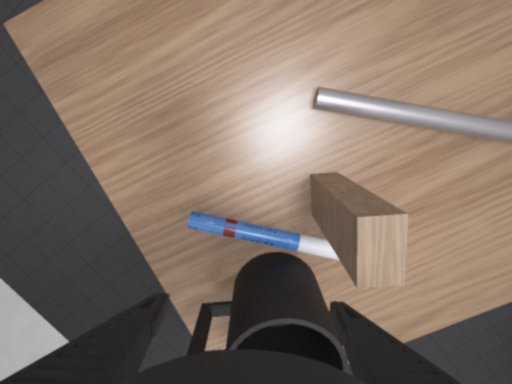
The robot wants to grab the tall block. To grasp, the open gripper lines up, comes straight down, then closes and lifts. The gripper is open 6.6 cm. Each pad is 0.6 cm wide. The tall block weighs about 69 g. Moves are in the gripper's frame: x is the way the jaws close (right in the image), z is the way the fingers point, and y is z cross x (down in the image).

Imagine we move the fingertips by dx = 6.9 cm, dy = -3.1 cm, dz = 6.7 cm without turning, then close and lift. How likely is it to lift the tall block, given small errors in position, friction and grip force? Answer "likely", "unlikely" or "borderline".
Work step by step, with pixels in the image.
Open fingertips: (313, 196) and (419, 202)
Their height above the table: 8.5 cm
Way in: clear.
The fingers overlap it by 4.0 cm from their tips.
Width at the pads: 2.4 cm
Once gripped, the pads press on it head-on.
Weight: about 69 g
Center of mass: (344, 214), 1.8 cm horizontally from the middle of where it's gripped
The pads can hold that.
Answer: likely

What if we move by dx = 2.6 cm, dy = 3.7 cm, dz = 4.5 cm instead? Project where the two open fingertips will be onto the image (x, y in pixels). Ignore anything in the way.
(236, 312) and (347, 317)

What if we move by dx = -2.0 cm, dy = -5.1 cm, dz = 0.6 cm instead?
(121, 172) and (290, 181)

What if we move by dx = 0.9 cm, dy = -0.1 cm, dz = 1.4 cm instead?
(199, 280) and (342, 287)

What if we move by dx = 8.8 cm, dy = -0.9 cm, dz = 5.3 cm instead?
(346, 240) and (458, 246)
